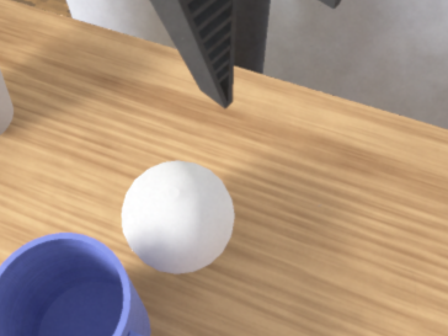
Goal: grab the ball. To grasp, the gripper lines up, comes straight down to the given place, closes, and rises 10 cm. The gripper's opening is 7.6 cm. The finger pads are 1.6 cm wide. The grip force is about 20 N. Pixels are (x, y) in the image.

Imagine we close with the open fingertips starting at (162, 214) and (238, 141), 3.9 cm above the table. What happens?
A finger hits the ball on the way in.
